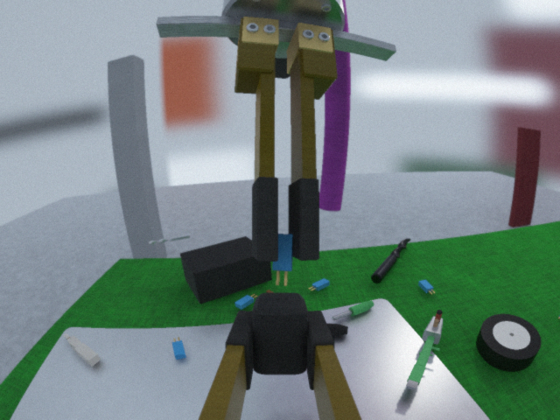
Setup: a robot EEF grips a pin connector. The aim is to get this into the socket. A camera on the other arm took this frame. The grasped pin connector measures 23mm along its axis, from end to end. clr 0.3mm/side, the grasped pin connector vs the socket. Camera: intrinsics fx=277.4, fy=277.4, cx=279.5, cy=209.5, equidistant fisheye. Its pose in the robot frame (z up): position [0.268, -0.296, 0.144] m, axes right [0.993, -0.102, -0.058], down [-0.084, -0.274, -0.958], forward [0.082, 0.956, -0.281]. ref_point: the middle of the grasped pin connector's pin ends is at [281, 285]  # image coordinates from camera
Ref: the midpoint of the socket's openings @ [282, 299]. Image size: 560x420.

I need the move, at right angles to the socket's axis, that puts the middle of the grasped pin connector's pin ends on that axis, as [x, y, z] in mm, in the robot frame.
[0.4, 2.1, -0.8]
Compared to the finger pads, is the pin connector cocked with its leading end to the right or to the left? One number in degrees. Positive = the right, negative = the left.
-5.0
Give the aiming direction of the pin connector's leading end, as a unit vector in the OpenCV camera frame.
[-0.06, 0.98, -0.21]
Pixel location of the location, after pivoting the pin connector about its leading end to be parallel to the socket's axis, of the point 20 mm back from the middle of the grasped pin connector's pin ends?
[281, 240]
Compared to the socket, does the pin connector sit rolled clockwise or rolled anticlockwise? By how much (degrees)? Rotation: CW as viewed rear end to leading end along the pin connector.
Can't tell exactly from this view: probably between 46.0° clockwise and 5.0° clockwise. A closer look or another angle would help.
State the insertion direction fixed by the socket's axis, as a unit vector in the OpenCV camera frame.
[0.00, 1.00, -0.05]
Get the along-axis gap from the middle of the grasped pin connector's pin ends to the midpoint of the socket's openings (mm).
7 mm
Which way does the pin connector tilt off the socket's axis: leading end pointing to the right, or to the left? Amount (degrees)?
left, 3.1°
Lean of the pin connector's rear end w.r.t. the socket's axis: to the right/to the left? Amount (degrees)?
right, 3.1°
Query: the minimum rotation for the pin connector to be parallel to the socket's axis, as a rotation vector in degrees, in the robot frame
[9, -4, 0]
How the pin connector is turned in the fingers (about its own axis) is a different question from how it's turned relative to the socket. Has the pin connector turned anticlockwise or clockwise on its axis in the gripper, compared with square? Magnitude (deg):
Unclear from this view: probably between 30.0° clockwise and 12.0° anticlockwise. I'd look again from closer, or from another side.
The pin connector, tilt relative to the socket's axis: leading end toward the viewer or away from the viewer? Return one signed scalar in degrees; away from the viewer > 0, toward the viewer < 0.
-9.8
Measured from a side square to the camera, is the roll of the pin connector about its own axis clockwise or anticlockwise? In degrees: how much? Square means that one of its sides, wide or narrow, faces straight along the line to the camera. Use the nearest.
Hard to tell from this view: probably between 29.0° clockwise and 13.0° anticlockwise. I'd look again from closer, or from another side.
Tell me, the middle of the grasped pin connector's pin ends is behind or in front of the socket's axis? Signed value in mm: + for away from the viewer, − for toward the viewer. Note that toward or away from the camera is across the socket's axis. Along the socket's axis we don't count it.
-2
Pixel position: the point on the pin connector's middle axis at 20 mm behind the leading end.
[283, 240]
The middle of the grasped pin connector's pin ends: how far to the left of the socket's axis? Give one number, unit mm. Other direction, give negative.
0
